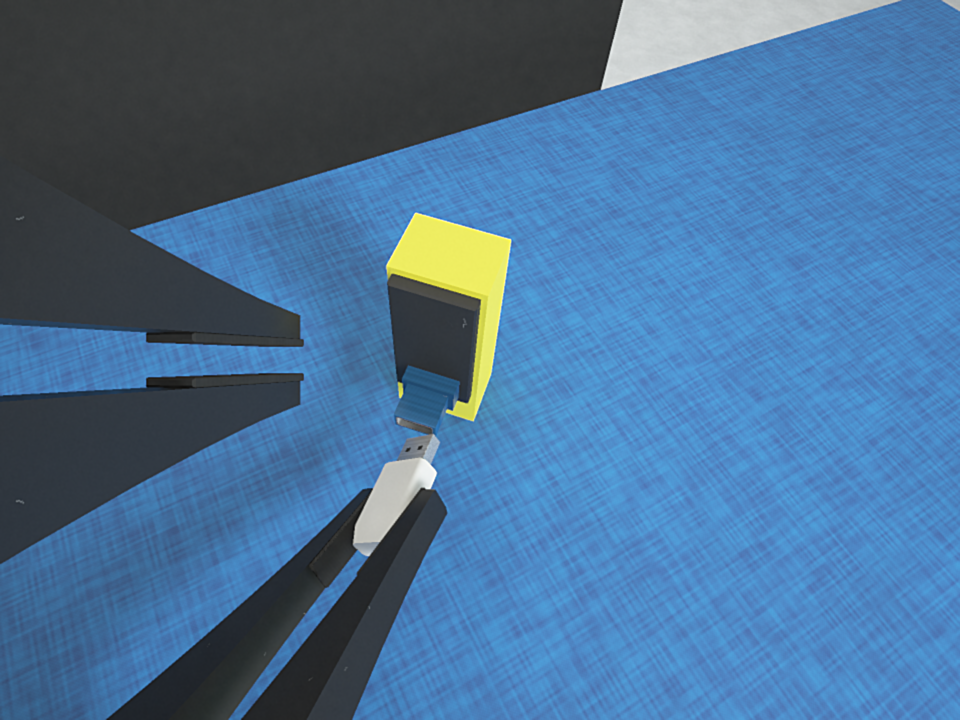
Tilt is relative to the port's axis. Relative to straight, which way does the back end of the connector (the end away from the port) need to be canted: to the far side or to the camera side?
Far side

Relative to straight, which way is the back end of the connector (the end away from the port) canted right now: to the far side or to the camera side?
Camera side

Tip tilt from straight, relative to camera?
11° away from the camera.

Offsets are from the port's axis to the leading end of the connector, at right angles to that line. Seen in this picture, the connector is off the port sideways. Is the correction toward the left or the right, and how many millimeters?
Toward the left, 4.7 mm

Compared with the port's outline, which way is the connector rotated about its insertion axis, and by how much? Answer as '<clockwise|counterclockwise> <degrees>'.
counterclockwise 39
